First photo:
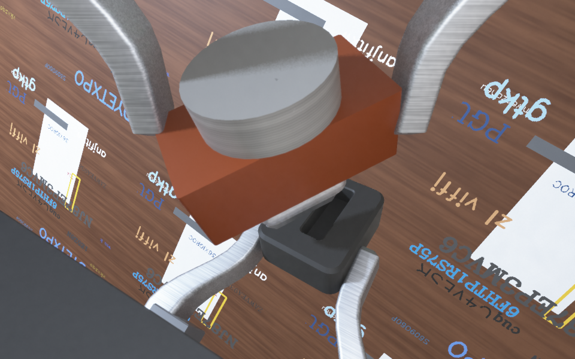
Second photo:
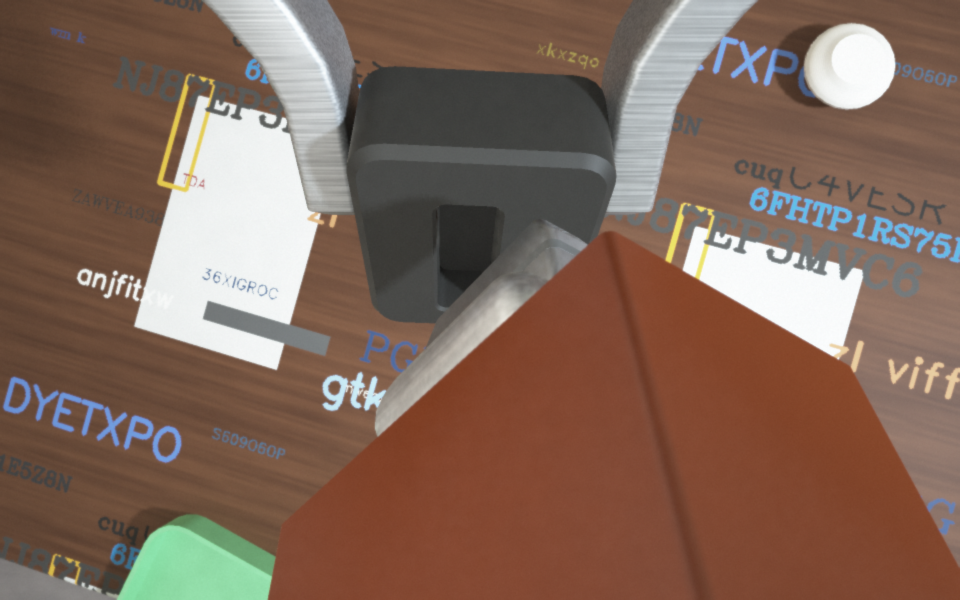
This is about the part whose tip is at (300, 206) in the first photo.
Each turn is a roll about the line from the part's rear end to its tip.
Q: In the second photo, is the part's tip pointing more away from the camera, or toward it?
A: Away
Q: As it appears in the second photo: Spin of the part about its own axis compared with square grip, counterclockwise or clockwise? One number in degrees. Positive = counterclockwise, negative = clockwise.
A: +24
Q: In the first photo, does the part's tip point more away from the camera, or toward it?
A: Away
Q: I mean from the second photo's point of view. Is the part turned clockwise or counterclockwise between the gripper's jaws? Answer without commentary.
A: Counterclockwise
